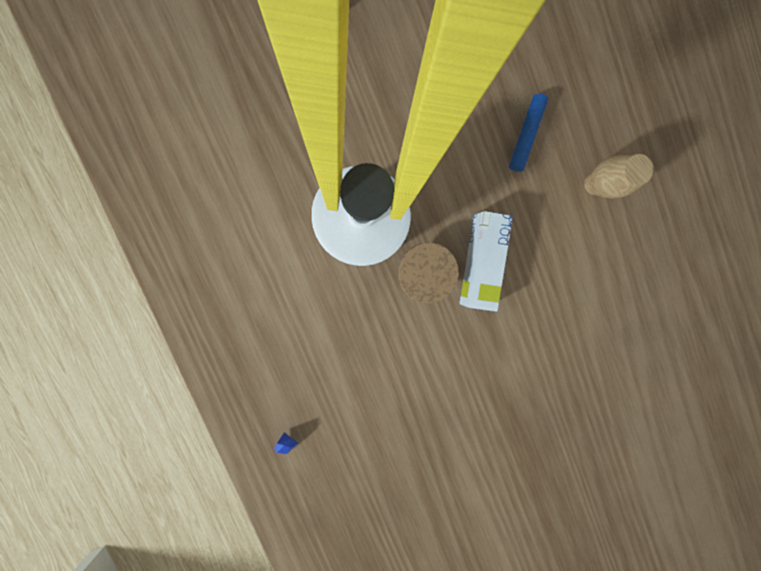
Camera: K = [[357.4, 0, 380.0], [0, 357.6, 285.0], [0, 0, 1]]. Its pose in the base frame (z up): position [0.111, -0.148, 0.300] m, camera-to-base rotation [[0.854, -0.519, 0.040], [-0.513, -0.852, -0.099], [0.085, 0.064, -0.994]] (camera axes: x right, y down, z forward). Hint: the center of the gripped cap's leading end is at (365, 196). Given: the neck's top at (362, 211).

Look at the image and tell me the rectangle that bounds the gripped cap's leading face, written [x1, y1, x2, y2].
[340, 170, 390, 221]
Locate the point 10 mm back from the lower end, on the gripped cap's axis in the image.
(367, 192)
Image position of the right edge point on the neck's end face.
(377, 212)
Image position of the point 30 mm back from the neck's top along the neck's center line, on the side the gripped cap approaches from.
(364, 203)
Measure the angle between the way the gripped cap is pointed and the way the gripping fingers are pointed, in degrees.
30
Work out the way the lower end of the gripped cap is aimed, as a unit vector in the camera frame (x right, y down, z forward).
[-0.10, -0.11, 0.99]
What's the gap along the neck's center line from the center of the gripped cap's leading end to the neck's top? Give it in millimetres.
Can't tell exactly from nearly end-on: about 37 to 59 mm. A look from the side would help.
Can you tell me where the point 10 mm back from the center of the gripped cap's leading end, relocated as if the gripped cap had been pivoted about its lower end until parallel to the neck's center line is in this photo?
(366, 191)
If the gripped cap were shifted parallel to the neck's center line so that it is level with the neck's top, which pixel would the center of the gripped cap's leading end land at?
(361, 211)
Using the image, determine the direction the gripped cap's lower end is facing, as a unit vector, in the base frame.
[0.01, 0.05, -1.00]
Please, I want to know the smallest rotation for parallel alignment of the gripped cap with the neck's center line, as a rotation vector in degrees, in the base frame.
[-3, 0, 0]
